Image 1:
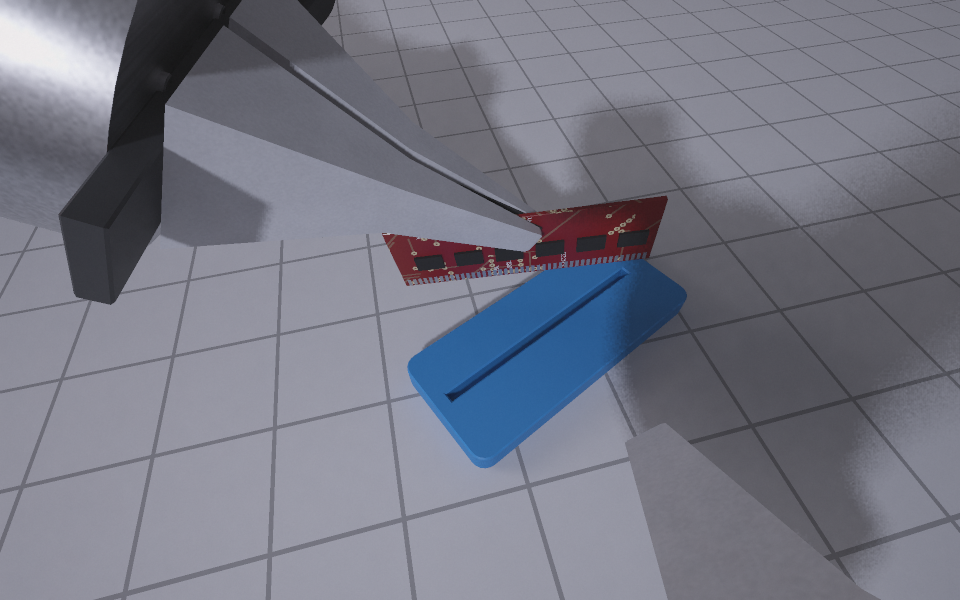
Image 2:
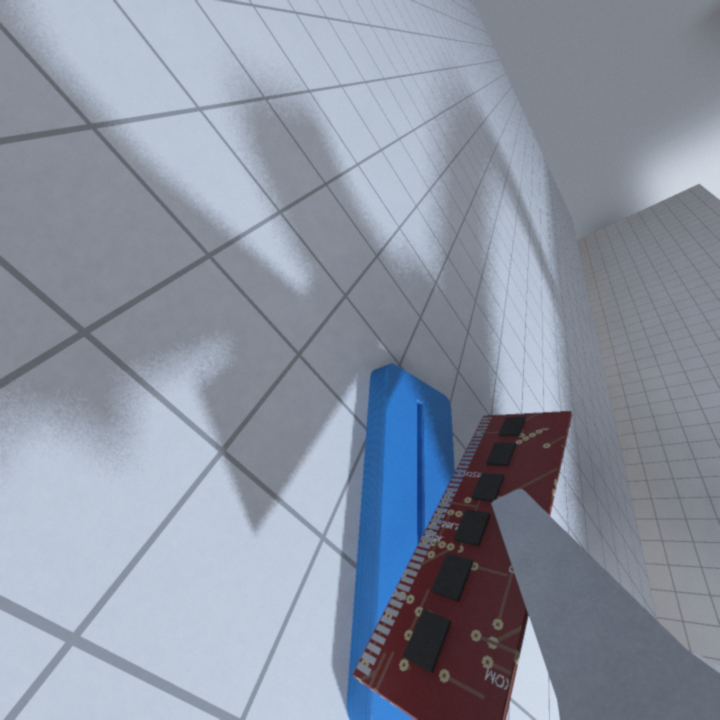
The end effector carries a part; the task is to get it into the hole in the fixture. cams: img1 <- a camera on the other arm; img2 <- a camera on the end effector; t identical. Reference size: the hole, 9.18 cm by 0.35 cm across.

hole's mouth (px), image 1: (545, 327)
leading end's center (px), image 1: (525, 270)
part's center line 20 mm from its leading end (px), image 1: (522, 236)
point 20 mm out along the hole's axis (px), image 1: (551, 295)
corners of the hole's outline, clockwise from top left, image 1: (447, 392), (621, 268), (627, 273), (453, 399)
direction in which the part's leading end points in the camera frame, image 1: [0.13, 0.52, 0.84]
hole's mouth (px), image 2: (421, 521)
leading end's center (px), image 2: (437, 508)
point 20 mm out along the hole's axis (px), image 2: (473, 522)
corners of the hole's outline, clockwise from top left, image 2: (417, 402), (422, 404), (426, 692), (419, 694)
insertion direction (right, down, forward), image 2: [-0.71, 0.30, 0.64]
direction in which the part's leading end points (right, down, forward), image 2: [-0.70, 0.16, 0.69]
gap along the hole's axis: 17.4 mm
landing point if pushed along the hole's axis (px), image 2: (392, 509)
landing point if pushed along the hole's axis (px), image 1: (522, 299)
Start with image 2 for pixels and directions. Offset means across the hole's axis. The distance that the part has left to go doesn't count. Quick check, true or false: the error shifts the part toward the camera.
True
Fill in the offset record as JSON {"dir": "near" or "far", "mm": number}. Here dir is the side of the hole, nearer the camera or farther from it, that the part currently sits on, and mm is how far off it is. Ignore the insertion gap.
{"dir": "near", "mm": 15.5}
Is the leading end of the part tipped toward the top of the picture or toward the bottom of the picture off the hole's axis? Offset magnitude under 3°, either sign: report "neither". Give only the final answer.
up
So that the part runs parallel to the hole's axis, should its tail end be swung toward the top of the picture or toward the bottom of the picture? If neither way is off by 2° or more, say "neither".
up
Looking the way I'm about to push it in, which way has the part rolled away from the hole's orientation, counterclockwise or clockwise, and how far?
Clockwise, 36°.
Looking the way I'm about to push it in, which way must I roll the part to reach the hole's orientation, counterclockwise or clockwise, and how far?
Counterclockwise, 36°.
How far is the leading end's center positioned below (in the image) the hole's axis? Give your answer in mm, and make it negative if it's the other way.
-4.0
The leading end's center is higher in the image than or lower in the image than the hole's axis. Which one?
higher
